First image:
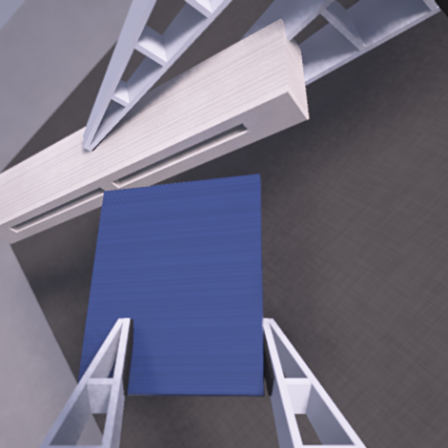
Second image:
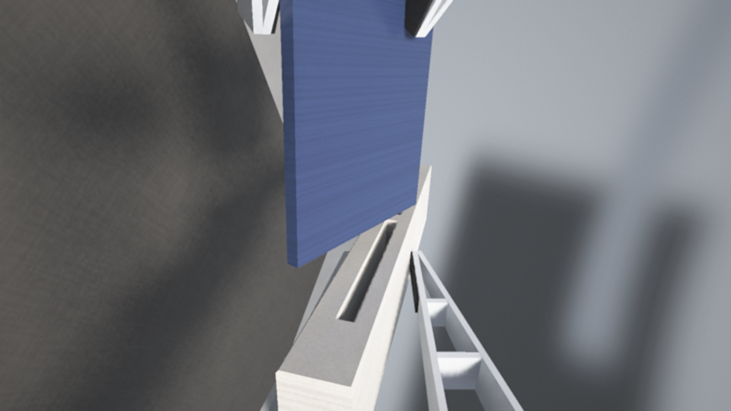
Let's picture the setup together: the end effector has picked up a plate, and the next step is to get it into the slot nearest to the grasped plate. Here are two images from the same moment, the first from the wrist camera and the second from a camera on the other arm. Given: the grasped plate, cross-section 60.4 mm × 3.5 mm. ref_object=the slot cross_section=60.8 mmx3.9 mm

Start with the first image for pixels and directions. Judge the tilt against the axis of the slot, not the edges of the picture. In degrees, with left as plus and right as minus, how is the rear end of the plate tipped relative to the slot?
+2°
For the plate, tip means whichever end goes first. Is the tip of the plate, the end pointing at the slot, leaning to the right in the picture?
Yes
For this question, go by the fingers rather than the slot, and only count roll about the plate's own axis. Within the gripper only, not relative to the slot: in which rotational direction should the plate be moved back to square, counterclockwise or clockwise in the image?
Clockwise
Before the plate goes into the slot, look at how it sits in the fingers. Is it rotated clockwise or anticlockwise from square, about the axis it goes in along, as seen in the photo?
It's rotated anticlockwise from square.
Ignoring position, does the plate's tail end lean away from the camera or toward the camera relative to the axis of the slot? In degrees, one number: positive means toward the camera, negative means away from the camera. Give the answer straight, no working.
-1
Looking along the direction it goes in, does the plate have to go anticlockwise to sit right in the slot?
Yes
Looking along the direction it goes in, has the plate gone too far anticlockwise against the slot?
No
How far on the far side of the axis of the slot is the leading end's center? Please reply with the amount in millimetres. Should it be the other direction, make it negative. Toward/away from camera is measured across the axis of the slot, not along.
2.8
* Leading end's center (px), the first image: x=179, y=185
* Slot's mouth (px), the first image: x=174, y=158
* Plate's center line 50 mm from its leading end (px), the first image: x=171, y=310
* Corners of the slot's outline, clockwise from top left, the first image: x=112, y=182, x=241, y=124, x=247, y=130, x=118, y=187
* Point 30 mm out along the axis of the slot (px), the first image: x=172, y=227
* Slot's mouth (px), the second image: x=374, y=259
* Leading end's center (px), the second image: x=363, y=228
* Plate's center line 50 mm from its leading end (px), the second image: x=372, y=50
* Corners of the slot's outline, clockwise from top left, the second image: x=386, y=220, x=397, y=221, x=353, y=320, x=338, y=317
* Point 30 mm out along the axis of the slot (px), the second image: x=378, y=166
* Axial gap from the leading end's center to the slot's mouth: 10.0 mm
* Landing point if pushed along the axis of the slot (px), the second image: x=362, y=257
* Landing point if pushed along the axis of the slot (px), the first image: x=180, y=163
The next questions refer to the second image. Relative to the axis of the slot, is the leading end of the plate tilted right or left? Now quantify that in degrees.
Left, 1°
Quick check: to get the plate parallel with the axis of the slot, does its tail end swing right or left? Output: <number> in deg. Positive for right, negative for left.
-1
